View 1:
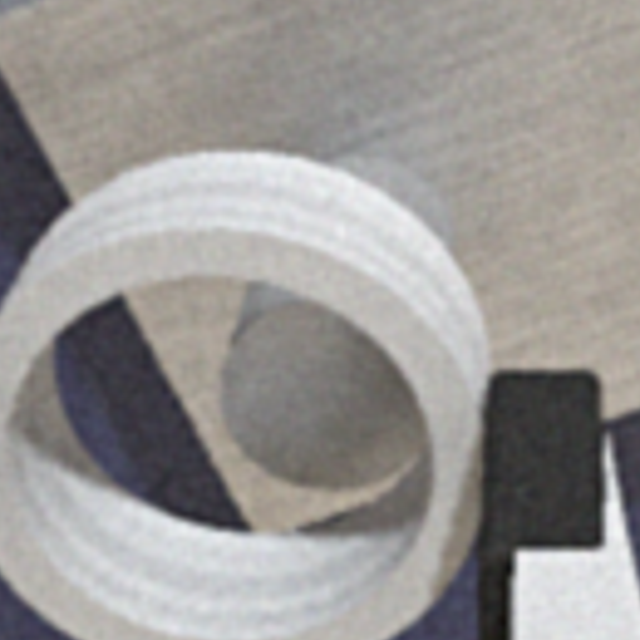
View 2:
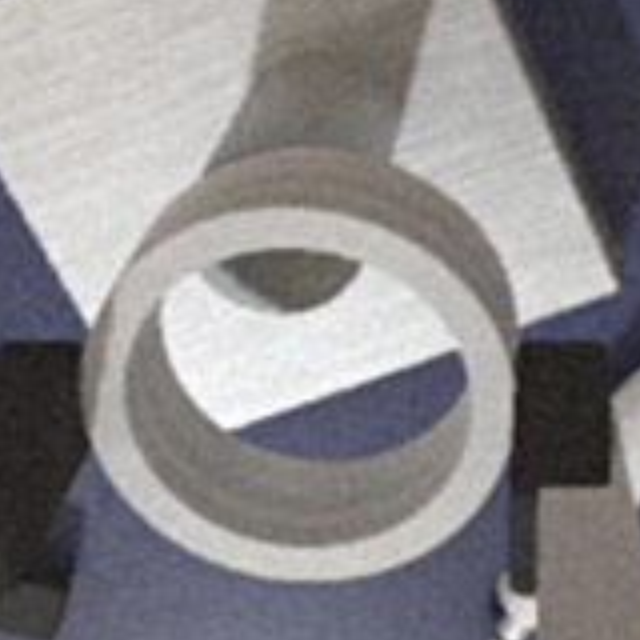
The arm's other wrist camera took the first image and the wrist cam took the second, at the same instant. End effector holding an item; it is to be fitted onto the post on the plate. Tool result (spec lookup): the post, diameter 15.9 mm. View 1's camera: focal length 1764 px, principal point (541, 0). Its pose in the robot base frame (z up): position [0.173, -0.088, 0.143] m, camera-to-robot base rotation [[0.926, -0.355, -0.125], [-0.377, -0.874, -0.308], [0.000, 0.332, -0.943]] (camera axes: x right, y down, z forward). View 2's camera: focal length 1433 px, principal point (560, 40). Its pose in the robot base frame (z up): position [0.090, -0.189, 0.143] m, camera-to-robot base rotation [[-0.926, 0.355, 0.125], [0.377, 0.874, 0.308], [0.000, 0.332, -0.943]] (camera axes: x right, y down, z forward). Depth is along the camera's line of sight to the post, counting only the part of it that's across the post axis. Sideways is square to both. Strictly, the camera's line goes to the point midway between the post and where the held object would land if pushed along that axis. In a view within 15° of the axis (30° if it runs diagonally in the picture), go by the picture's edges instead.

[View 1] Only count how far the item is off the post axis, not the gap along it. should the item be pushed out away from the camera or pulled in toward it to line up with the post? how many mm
pushed out away from the camera, 4.4 mm
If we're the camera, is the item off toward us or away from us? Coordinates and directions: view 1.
toward us
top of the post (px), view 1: (329, 397)
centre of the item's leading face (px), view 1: (248, 370)
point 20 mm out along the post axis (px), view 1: (291, 575)
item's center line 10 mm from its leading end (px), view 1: (223, 456)
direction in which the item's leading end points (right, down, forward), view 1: [0.00, -0.33, 0.94]
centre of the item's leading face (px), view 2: (321, 327)
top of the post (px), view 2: (275, 233)
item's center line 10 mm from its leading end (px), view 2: (300, 396)
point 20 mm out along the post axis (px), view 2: (223, 361)
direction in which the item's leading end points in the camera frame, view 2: [0.00, -0.33, 0.94]
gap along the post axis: 5.8 mm
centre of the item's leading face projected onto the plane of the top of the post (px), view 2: (332, 292)
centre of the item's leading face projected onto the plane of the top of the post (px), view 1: (261, 327)
